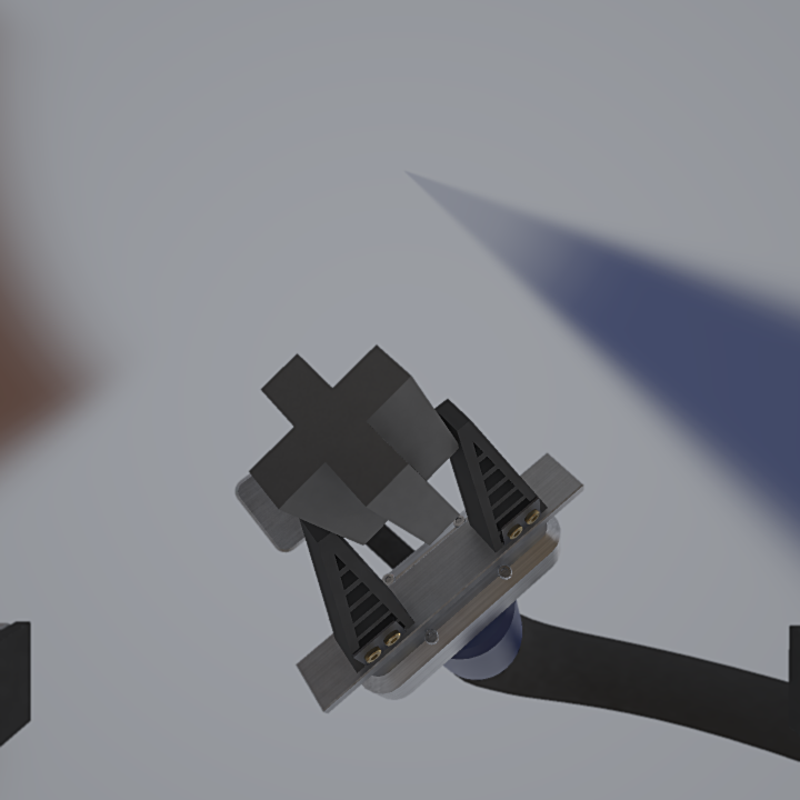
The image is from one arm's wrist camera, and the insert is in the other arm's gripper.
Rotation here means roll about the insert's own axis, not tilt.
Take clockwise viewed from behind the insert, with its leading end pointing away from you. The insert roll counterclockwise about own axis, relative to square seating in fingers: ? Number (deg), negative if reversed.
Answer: -3
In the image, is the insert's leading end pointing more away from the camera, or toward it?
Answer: toward
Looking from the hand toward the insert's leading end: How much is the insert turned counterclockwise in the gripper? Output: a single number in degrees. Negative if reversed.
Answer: -3
